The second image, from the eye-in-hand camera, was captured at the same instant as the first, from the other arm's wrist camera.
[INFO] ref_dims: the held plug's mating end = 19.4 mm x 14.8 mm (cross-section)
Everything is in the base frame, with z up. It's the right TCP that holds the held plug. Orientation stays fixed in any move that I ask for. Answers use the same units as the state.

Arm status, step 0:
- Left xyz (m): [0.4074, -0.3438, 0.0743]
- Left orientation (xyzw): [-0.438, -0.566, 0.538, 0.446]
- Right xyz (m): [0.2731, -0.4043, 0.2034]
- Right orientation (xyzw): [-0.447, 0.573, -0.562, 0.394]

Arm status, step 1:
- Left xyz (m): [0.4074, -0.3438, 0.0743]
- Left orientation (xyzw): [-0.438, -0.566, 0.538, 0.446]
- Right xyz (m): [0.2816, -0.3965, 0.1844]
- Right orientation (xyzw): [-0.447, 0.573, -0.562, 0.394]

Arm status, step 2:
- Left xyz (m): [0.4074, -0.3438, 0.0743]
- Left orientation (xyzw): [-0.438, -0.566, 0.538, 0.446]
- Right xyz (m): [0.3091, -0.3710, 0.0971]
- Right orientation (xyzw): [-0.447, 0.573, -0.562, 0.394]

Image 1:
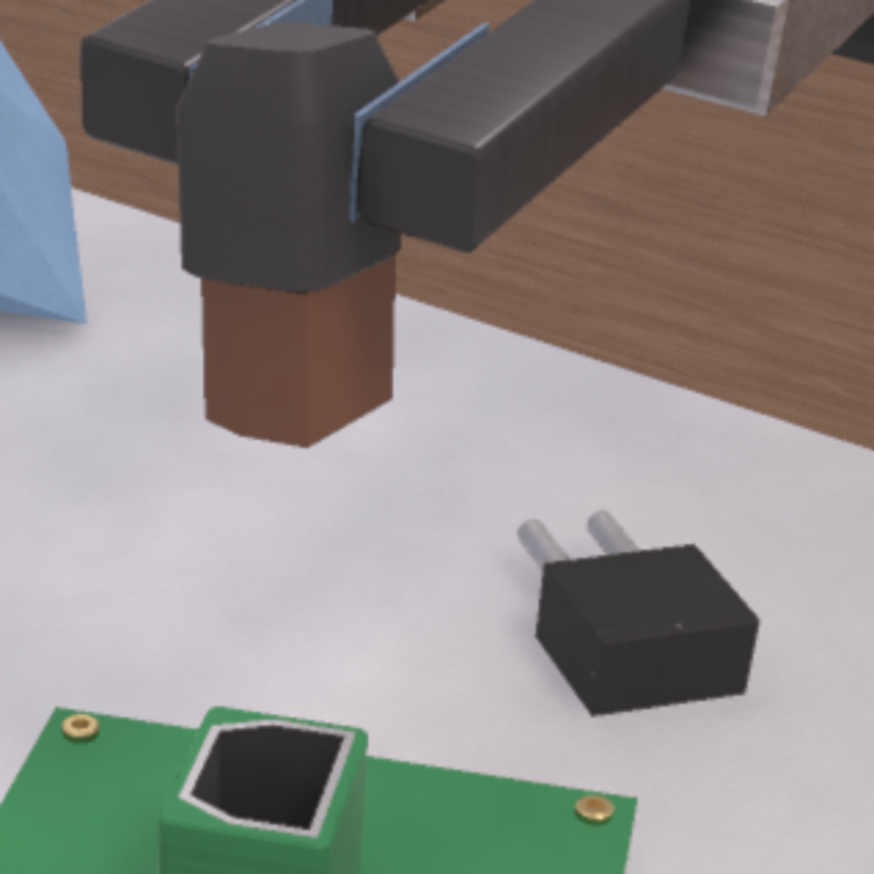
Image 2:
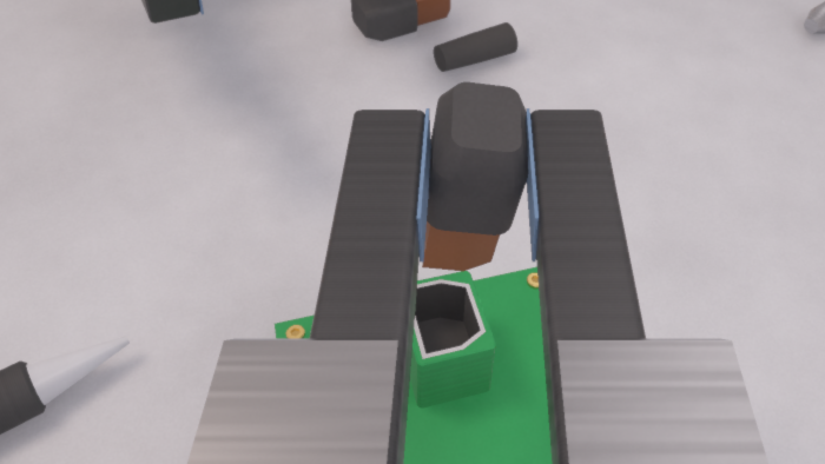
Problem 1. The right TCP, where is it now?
[0.3091, -0.3710, 0.0971]

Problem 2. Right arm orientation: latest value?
[-0.447, 0.573, -0.562, 0.394]

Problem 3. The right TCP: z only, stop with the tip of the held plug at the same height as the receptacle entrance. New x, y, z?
[0.3091, -0.3710, 0.0540]

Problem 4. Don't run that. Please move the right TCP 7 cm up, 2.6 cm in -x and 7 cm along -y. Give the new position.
[0.2831, -0.4410, 0.1671]
